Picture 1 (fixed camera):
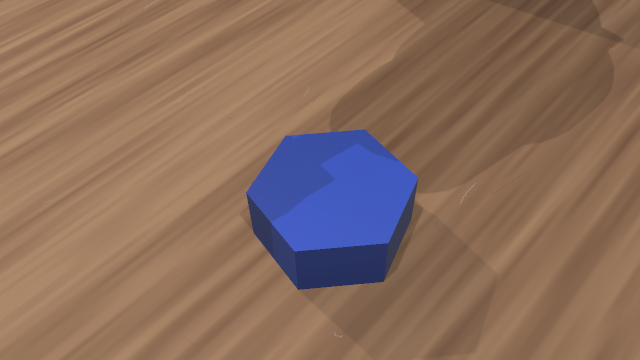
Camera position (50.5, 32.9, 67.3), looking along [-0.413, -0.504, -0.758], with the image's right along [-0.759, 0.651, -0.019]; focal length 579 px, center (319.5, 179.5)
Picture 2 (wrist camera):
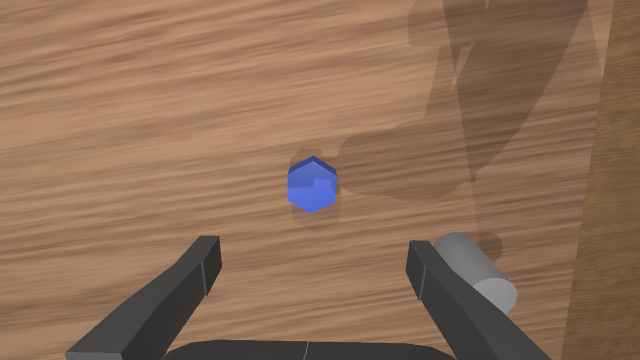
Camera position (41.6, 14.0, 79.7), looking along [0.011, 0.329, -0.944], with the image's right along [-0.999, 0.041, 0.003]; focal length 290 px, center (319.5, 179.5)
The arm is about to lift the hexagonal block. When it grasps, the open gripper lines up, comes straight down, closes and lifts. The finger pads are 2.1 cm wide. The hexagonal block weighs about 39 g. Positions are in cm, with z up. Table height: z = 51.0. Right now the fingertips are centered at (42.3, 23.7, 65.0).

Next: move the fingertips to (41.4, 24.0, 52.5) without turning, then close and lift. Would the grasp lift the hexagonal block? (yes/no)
yes

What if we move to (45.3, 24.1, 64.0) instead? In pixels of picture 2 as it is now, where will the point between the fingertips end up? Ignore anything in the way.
(267, 251)

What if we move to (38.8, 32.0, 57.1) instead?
(356, 280)

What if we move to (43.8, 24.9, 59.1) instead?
(297, 225)

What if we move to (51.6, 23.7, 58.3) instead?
(200, 210)

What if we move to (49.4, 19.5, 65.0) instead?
(179, 192)

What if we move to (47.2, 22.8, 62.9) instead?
(238, 226)

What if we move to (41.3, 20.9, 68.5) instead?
(331, 243)
